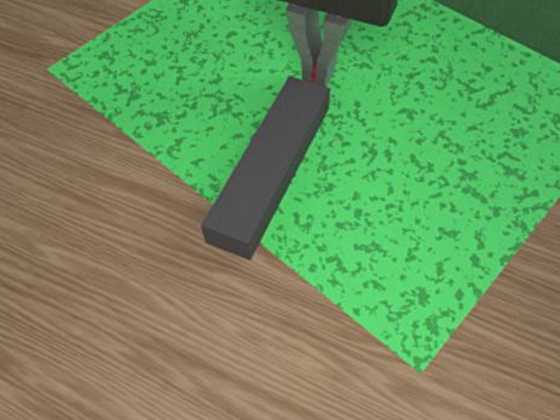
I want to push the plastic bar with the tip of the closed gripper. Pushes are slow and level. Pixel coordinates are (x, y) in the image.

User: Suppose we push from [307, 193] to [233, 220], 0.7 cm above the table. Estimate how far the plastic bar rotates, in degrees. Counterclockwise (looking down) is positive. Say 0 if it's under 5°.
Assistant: -20

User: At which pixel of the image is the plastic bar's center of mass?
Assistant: [271, 161]

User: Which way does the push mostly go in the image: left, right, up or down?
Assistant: left
